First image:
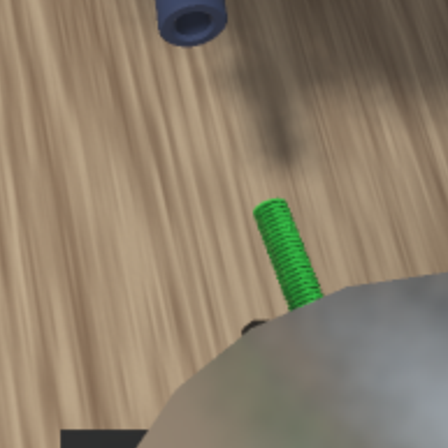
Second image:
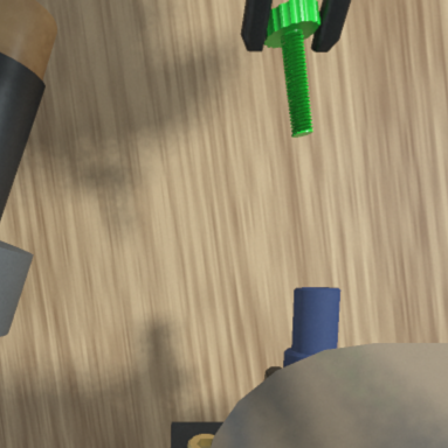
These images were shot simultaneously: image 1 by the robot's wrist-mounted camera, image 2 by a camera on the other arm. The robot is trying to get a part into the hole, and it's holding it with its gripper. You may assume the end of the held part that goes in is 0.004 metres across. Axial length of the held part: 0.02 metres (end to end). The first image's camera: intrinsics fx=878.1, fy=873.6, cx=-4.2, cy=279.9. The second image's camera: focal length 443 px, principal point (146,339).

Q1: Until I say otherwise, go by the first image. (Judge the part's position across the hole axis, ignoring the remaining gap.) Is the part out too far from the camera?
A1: No
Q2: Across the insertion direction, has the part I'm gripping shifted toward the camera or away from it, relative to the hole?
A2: It has shifted toward the camera.
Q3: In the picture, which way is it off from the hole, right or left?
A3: right
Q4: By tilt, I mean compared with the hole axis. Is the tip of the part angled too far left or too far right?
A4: Too far left
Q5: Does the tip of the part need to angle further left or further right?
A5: Further right
